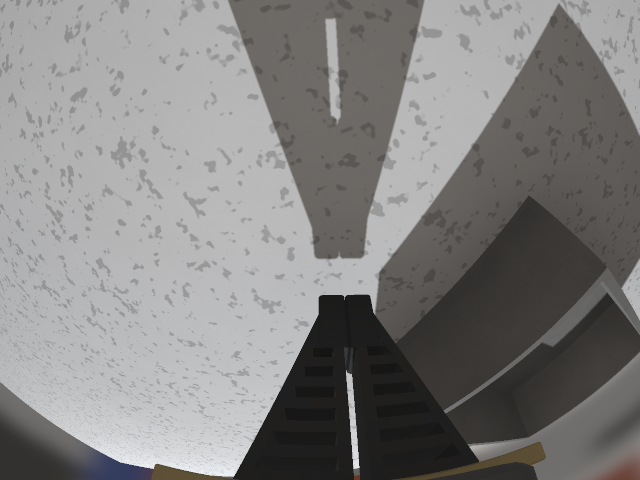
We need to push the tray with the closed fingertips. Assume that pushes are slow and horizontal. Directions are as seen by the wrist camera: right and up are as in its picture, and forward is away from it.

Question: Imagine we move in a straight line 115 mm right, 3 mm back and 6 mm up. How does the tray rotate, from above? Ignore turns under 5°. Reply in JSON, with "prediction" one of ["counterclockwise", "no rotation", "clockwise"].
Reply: {"prediction": "clockwise"}
